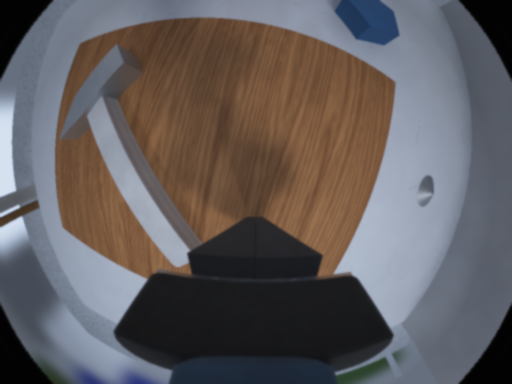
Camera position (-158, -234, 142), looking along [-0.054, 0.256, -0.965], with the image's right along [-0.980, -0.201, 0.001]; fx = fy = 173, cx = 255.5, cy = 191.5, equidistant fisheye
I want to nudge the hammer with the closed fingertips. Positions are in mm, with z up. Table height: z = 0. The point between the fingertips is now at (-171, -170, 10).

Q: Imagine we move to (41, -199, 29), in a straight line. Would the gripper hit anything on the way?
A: Yes
